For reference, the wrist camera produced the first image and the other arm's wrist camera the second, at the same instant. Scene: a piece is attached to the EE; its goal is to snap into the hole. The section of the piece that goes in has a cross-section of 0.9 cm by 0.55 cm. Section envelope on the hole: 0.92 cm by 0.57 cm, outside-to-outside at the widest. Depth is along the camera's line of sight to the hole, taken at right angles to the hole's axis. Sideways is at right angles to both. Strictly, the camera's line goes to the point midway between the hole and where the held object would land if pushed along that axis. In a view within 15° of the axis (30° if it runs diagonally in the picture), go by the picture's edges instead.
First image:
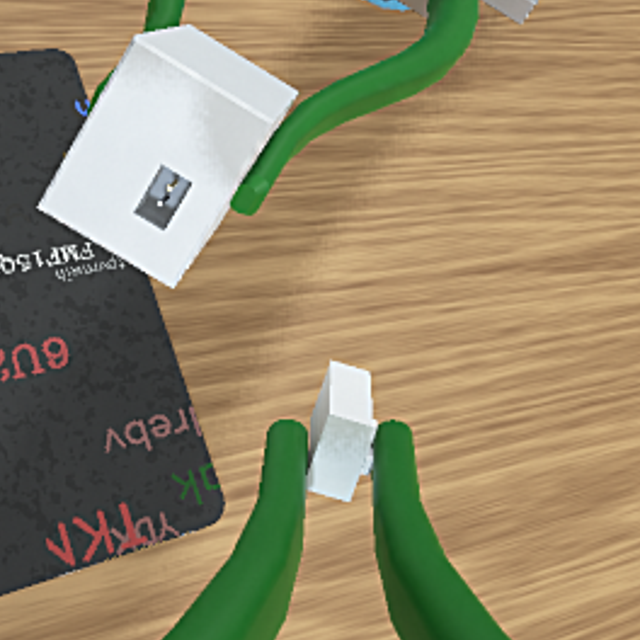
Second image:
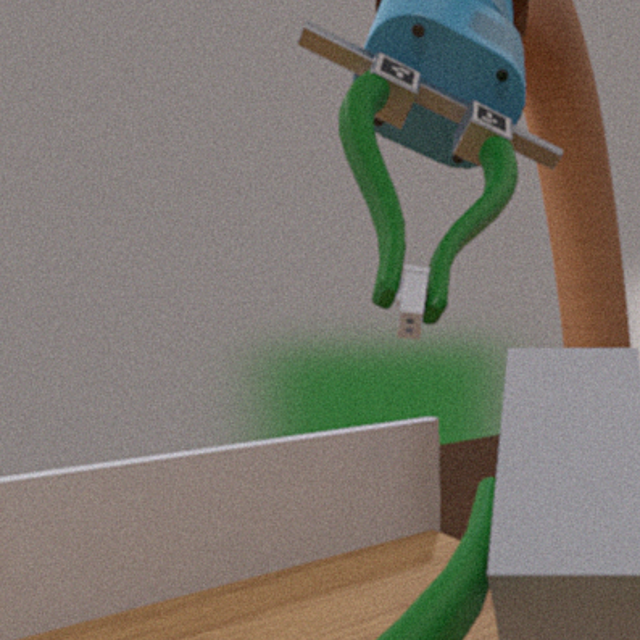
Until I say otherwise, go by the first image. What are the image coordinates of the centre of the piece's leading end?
(340, 394)
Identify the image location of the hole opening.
(163, 198)
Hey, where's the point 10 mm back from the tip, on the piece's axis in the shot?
(339, 429)
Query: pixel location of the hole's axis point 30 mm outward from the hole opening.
(115, 242)
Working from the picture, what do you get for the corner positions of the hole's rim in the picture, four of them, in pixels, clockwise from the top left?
(161, 164), (193, 183), (164, 231), (133, 212)
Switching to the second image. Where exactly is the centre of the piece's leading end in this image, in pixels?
(409, 325)
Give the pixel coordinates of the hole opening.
(555, 410)
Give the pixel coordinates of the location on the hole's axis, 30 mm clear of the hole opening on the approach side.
(557, 313)
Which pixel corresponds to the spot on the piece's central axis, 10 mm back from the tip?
(413, 299)
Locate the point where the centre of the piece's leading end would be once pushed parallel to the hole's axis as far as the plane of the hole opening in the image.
(388, 418)
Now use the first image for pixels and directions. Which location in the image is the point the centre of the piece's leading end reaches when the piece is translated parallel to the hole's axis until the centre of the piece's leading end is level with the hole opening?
(348, 328)
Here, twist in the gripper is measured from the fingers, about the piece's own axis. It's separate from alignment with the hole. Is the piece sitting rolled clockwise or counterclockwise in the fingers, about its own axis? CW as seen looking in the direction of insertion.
clockwise
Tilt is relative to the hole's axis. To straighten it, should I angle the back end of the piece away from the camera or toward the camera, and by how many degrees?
Toward the camera, 3 degrees
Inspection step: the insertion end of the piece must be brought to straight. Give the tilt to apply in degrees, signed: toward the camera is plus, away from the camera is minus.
-3°
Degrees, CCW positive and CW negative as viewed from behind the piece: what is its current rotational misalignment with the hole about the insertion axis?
13°
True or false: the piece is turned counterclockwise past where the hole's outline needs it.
True
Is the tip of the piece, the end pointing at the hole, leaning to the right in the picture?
No
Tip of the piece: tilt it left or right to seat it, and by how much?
Right by 4°
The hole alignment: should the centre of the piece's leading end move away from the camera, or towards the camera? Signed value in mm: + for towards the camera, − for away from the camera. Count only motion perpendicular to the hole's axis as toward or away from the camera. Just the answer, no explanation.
6.3
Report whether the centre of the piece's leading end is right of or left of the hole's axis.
right
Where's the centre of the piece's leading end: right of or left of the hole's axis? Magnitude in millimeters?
35.6 mm right
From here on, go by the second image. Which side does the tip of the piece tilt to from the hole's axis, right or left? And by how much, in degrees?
4 deg right
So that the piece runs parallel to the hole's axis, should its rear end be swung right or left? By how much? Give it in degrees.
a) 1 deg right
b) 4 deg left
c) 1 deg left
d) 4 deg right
d
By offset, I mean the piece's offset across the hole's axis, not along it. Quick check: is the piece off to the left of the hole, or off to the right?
It's off to the left.
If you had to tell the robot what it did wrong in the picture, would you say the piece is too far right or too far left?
I'd say it's too far left.
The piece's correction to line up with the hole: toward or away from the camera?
Toward
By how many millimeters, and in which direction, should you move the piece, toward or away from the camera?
9.1 mm toward the camera
